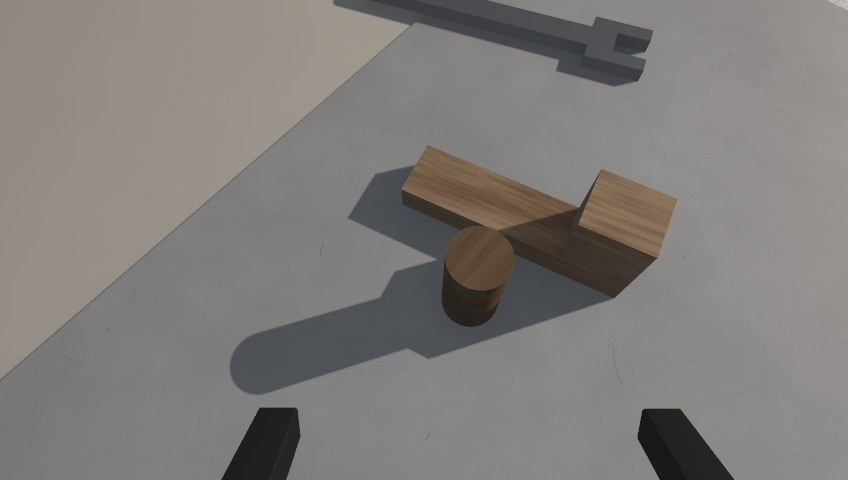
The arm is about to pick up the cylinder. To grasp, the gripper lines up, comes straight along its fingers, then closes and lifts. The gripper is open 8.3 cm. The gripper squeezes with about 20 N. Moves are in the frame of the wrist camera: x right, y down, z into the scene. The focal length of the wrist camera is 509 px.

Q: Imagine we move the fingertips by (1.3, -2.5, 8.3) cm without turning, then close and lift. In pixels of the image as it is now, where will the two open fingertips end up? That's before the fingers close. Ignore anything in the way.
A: (382, 289) and (586, 289)

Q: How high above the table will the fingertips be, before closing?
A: 2.7 cm

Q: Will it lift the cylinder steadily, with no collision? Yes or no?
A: Yes

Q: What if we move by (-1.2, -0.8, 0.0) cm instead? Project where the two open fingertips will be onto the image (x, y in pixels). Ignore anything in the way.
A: (249, 390) and (589, 391)

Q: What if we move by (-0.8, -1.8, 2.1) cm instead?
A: (290, 333) and (580, 334)

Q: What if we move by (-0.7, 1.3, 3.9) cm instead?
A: (308, 419) and (566, 420)

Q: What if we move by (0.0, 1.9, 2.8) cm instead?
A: (322, 451) and (599, 452)

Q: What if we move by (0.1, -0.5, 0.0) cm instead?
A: (304, 401) and (644, 402)

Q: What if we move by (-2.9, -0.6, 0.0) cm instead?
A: (180, 397) and (520, 398)
